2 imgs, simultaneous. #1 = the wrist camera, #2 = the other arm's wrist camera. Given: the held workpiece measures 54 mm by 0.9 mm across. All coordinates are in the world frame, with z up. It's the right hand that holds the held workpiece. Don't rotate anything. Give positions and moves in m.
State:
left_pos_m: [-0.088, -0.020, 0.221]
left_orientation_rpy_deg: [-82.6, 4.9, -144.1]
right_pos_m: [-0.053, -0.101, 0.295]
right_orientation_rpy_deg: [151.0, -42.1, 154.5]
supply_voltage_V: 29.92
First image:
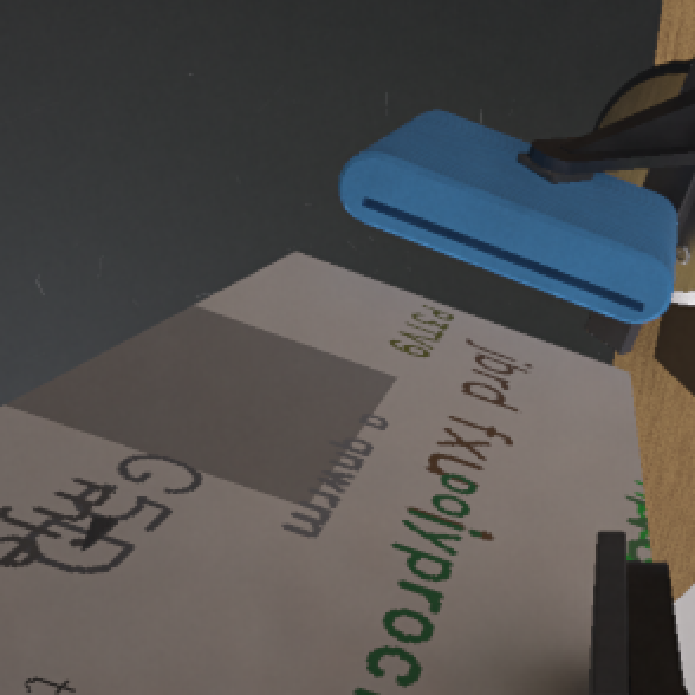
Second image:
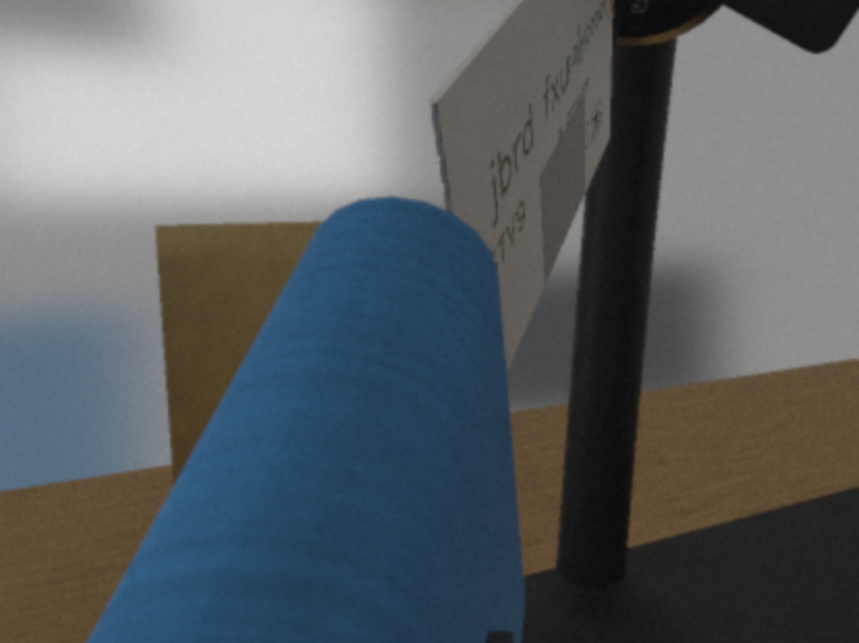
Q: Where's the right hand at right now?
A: [-0.053, -0.101, 0.295]
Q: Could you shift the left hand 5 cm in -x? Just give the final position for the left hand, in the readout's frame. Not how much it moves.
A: [-0.138, -0.020, 0.221]
